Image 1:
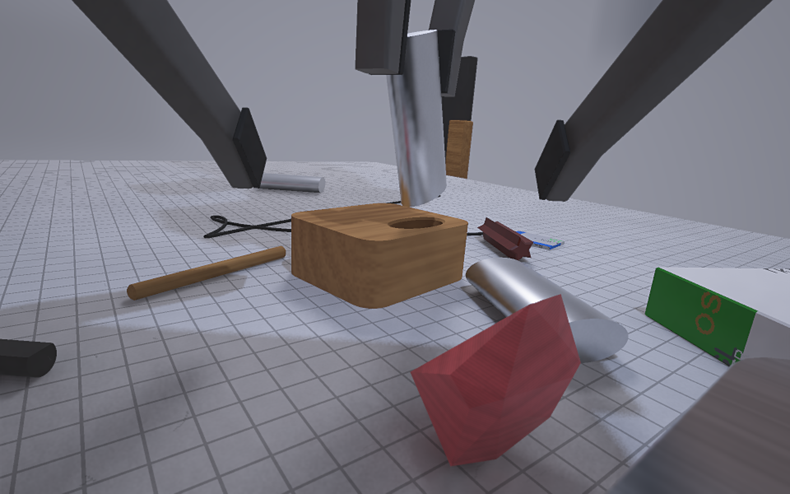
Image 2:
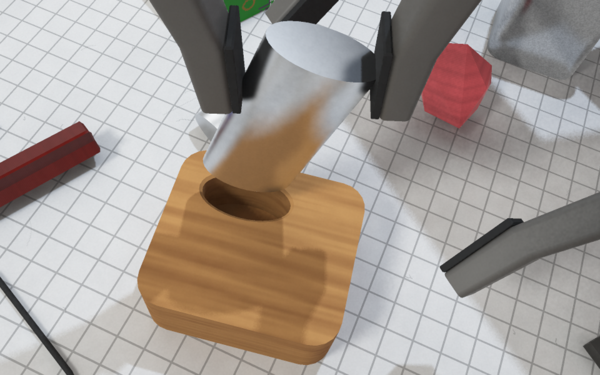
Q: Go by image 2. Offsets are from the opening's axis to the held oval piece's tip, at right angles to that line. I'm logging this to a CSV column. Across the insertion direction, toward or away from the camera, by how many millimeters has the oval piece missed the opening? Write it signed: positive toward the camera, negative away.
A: -2.5
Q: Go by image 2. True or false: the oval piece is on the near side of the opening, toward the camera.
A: False
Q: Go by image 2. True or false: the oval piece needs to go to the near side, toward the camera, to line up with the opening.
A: True
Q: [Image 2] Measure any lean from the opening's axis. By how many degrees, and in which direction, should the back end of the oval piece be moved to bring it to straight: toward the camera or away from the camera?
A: 3°, away from the camera
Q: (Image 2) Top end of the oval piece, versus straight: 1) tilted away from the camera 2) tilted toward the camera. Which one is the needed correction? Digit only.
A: 1
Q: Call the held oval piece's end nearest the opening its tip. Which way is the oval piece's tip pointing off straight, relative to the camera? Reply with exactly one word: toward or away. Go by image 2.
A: away
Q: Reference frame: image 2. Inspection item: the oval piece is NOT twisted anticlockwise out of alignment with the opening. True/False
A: False
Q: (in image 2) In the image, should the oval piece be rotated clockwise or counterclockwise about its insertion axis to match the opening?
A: clockwise
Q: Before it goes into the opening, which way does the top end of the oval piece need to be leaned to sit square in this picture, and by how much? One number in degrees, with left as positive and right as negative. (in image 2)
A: 17°
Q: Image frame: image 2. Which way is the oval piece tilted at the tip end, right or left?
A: Left
